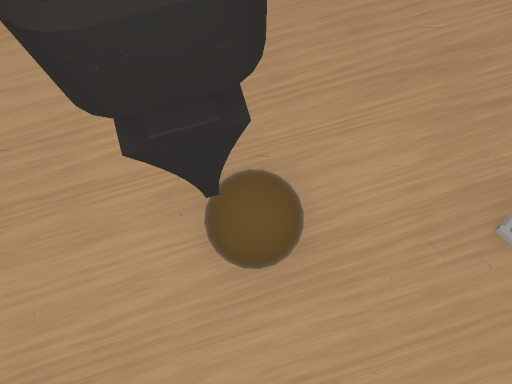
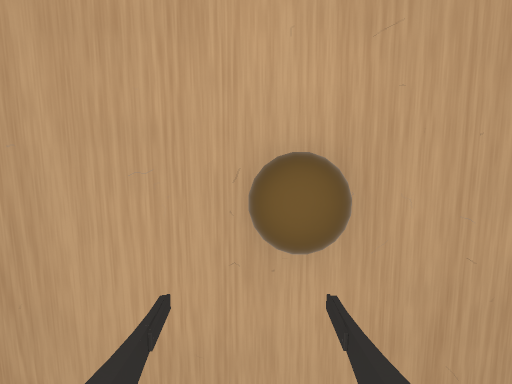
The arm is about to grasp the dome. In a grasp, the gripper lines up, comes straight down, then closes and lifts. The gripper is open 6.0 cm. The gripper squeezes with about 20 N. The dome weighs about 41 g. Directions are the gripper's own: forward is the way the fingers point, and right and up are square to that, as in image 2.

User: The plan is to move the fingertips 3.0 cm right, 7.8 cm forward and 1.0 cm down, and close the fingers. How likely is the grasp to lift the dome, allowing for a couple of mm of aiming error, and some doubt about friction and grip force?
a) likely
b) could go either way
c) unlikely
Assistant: c

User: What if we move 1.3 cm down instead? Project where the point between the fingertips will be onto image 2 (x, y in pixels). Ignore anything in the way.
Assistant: [248, 333]

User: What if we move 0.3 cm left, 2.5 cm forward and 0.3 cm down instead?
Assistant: [241, 283]
